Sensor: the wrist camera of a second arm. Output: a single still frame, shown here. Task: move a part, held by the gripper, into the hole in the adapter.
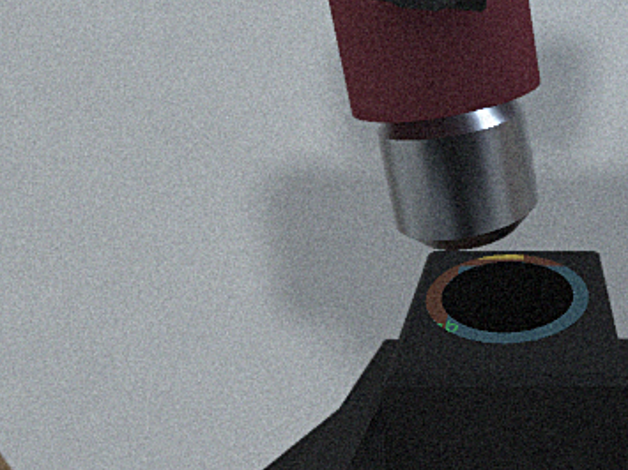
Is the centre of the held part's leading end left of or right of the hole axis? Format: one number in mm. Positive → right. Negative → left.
-3.9
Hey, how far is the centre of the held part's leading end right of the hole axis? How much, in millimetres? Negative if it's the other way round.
-3.9
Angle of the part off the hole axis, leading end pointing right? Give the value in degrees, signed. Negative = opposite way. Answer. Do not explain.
7.9
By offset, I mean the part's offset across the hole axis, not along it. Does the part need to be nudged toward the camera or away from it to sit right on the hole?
Away from it
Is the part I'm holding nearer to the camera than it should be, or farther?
It's nearer than it should be.
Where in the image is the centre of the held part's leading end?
(470, 226)
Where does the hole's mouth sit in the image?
(507, 293)
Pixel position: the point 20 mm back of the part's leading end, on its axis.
(437, 34)
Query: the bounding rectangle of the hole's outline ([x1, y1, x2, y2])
[441, 261, 573, 332]
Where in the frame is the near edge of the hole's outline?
(510, 333)
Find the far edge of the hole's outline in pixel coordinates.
(505, 261)
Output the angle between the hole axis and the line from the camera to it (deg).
59.4°
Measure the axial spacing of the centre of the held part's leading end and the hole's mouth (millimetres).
11.7 mm
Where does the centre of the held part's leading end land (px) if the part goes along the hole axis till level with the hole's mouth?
(473, 328)
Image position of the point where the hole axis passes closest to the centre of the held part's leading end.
(506, 200)
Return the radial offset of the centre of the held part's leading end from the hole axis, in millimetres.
7.7 mm
